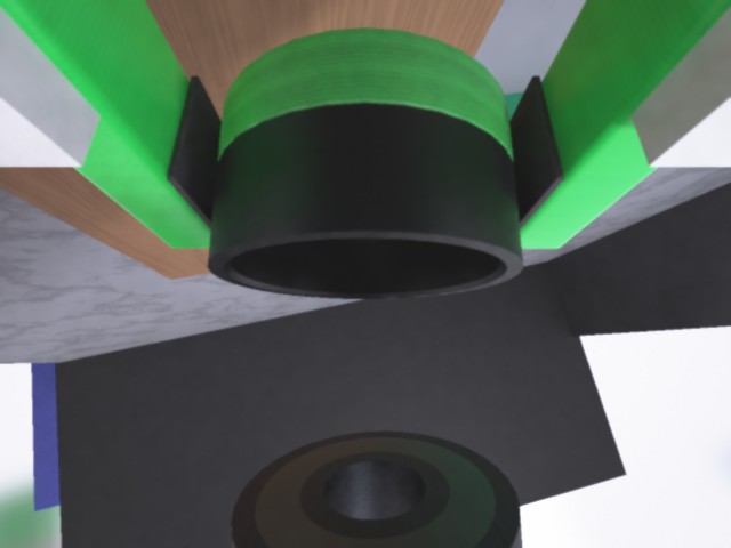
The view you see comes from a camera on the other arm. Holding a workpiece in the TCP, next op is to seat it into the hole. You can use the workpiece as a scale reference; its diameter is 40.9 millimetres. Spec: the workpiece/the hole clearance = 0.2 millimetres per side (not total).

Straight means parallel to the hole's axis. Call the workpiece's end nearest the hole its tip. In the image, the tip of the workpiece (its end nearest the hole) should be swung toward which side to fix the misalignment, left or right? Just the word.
right
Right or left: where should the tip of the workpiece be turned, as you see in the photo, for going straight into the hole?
right
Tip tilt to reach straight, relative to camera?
9° away from the camera.
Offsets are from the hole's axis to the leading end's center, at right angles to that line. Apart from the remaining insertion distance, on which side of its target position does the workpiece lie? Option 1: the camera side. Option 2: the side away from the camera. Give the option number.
2
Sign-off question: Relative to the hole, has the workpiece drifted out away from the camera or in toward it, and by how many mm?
Out away from the camera, 3.2 mm
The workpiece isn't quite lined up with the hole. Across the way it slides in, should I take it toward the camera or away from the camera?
toward
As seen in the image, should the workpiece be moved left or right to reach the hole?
Left
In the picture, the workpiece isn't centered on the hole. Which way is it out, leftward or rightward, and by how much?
Rightward, 1.3 mm
